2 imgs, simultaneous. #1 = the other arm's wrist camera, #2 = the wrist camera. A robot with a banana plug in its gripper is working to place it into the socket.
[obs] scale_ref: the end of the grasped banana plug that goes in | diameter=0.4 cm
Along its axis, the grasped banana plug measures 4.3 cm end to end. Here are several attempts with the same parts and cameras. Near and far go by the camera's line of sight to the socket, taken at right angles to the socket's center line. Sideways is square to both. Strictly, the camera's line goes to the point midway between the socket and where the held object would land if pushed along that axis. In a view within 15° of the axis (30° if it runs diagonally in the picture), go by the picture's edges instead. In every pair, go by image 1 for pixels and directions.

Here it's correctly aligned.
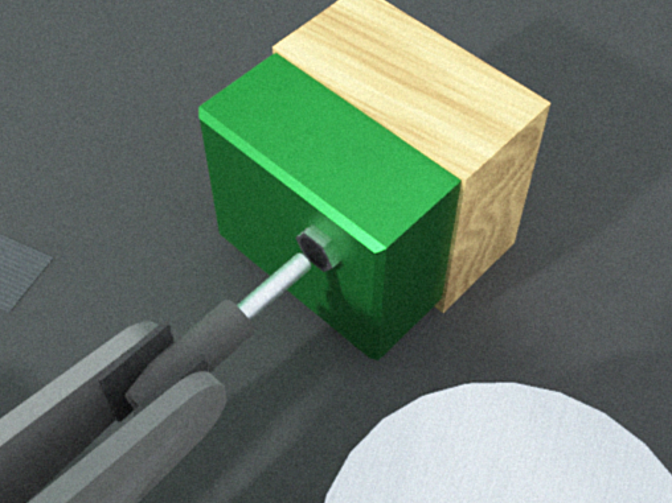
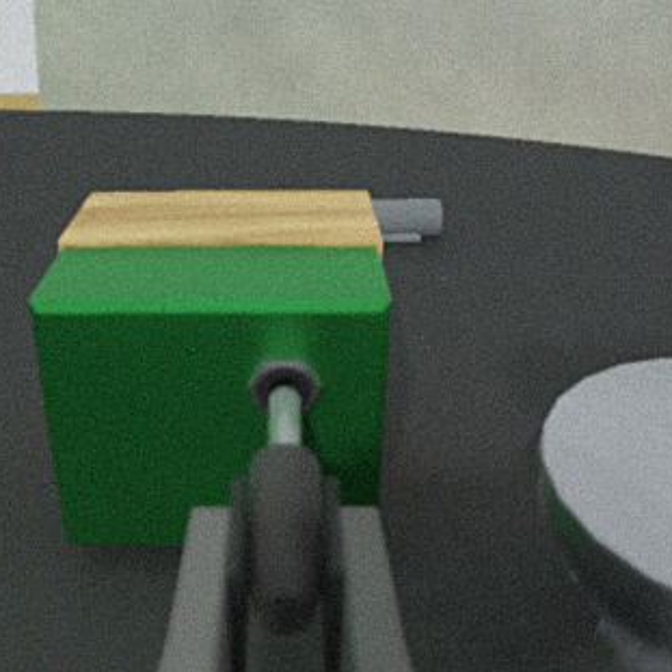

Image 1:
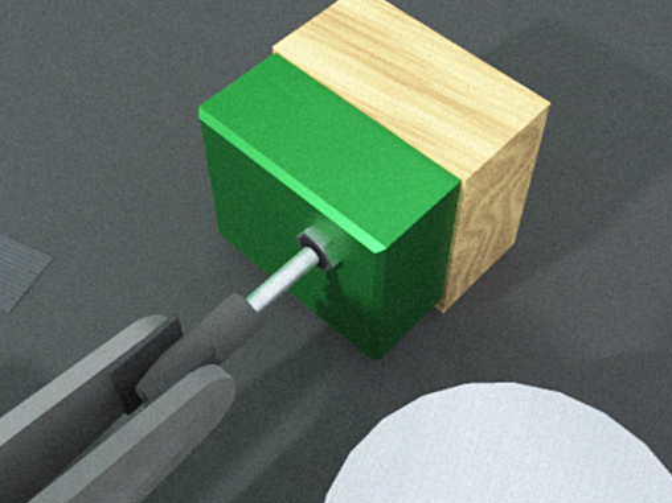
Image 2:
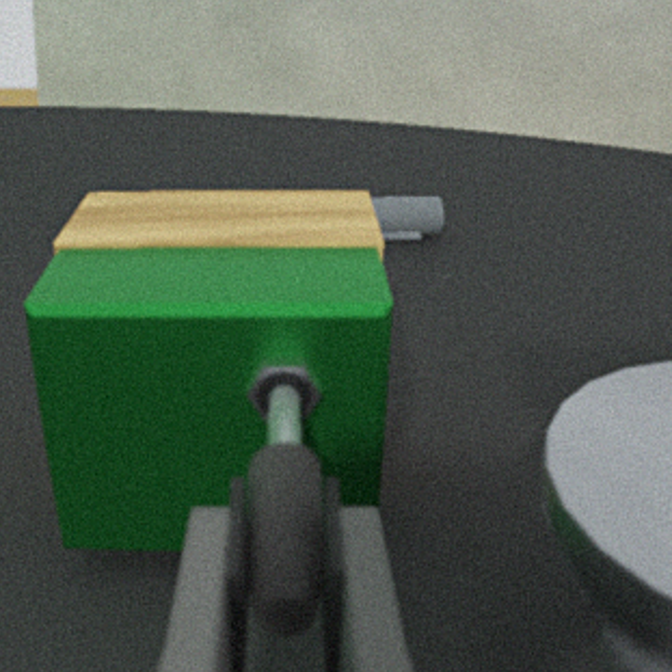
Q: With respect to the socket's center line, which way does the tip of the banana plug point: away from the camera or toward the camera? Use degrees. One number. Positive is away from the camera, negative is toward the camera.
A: -0.4
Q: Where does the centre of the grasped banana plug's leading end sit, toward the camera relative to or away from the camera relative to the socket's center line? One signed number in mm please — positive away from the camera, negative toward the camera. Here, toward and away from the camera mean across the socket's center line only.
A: 0
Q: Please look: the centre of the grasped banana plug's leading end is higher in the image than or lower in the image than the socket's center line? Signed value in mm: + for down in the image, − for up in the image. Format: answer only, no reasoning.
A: 0
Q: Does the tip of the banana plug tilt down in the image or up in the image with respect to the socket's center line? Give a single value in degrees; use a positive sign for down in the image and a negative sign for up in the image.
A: -0.2
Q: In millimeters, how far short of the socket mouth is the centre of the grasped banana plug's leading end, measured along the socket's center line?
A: 0 mm

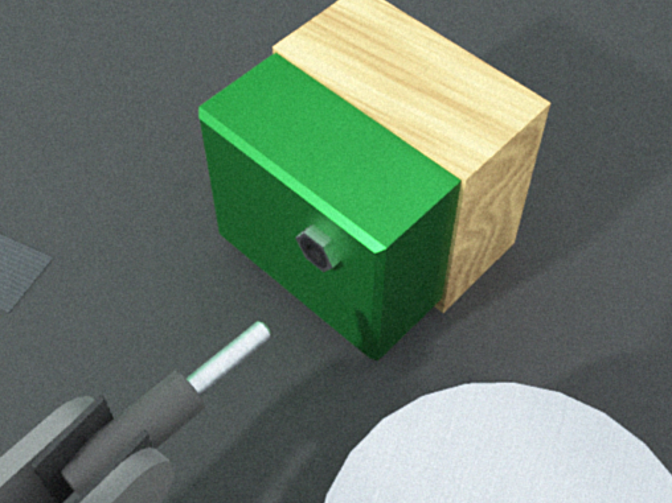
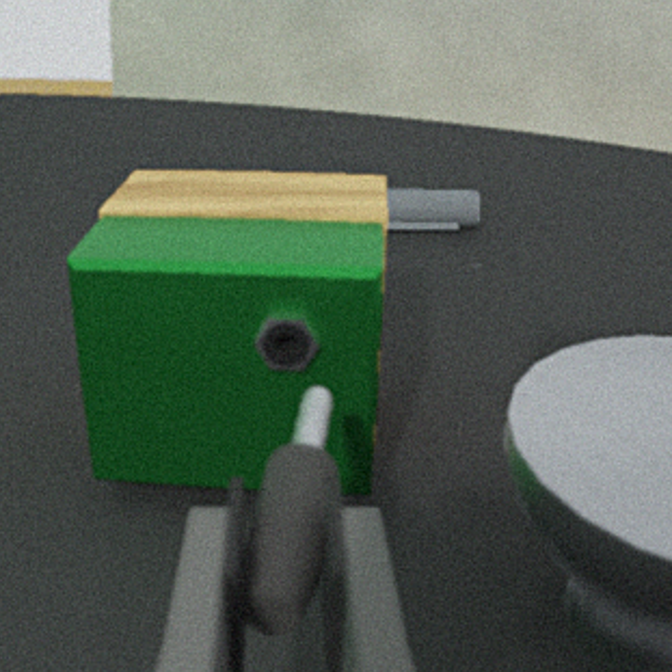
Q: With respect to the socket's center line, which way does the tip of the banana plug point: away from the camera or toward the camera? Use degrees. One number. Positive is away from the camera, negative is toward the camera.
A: -1.1
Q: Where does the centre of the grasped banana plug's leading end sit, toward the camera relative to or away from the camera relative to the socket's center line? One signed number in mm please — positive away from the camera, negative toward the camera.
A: -4
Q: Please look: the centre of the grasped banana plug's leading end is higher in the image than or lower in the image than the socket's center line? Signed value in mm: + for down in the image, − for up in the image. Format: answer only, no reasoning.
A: 5
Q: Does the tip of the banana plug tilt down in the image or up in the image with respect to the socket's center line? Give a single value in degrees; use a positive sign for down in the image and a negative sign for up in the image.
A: 2.5
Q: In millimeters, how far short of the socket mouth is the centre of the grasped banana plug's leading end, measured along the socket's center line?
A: 19 mm
